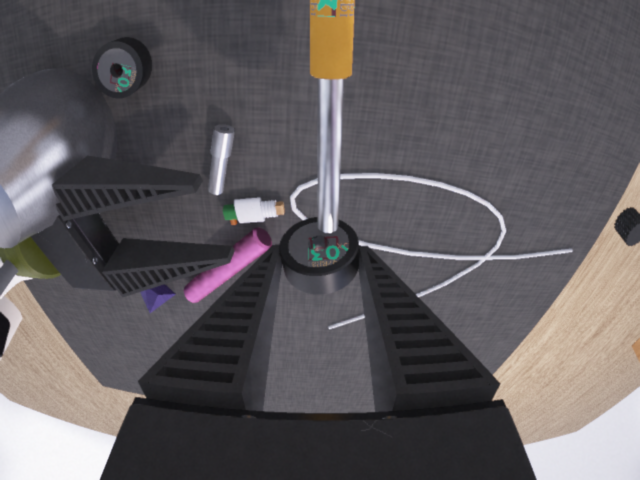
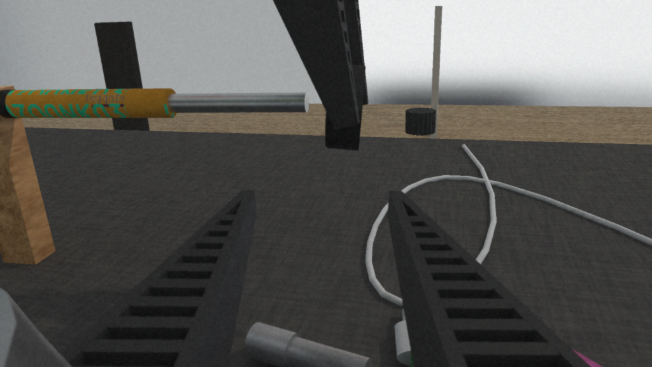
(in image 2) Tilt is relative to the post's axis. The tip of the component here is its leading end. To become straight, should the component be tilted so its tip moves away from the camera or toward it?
It should be tilted so its tip moves away from the camera.
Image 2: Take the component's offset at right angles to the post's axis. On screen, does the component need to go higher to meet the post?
Yes
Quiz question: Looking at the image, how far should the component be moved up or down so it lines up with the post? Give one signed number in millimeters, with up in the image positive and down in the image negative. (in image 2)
+1.8 mm
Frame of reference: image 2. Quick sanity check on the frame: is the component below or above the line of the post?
Below
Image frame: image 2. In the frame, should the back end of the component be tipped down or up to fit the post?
up
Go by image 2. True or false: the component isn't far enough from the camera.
True
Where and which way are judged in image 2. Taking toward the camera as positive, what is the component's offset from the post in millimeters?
3.8 mm
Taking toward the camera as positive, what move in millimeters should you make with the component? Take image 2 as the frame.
-3.8 mm
